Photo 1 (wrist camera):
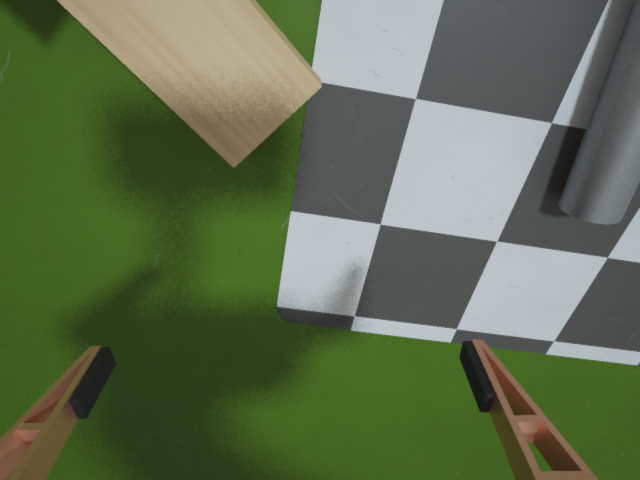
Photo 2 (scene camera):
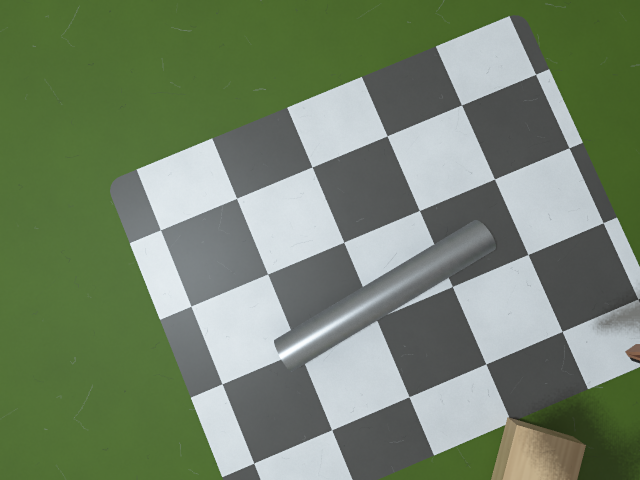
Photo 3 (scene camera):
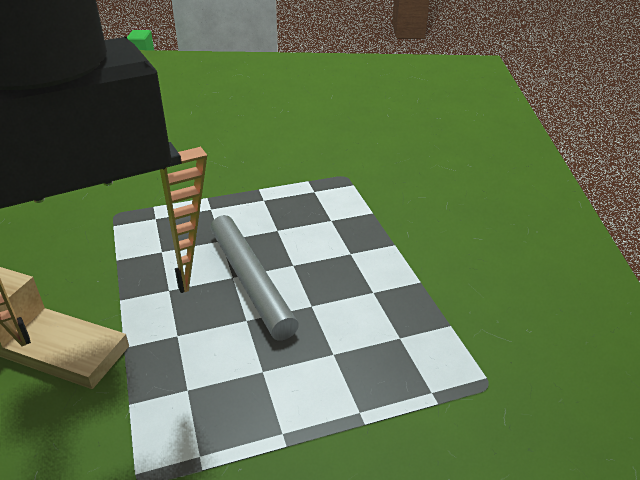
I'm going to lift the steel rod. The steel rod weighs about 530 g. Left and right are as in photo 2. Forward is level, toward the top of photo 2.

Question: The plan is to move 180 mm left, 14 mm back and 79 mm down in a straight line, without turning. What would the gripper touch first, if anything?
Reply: The steel rod
